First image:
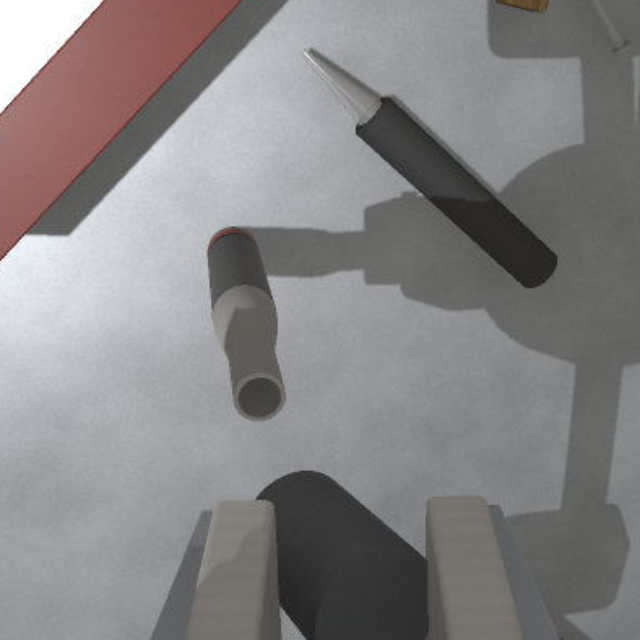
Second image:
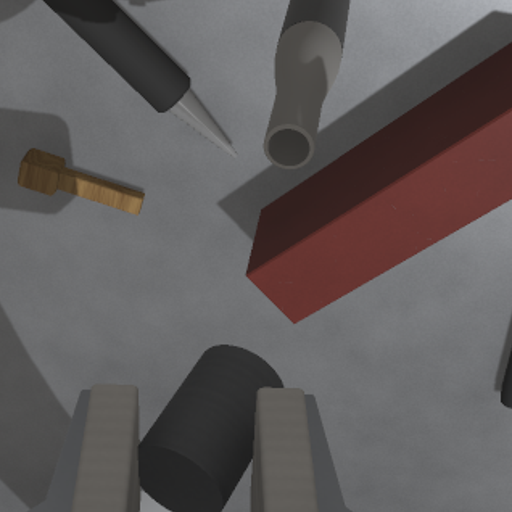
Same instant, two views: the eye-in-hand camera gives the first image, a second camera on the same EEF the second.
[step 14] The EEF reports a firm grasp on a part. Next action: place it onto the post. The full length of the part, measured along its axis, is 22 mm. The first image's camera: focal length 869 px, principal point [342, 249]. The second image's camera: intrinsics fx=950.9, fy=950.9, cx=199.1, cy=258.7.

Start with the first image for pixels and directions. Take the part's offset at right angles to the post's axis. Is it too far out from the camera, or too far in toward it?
Too far in toward the camera, 9 mm.
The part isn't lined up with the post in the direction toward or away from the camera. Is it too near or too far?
Too near
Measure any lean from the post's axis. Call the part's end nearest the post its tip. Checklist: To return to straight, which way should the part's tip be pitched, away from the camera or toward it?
The tip should be pitched 3° toward the camera.
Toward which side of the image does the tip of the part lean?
Left
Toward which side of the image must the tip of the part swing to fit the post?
Right
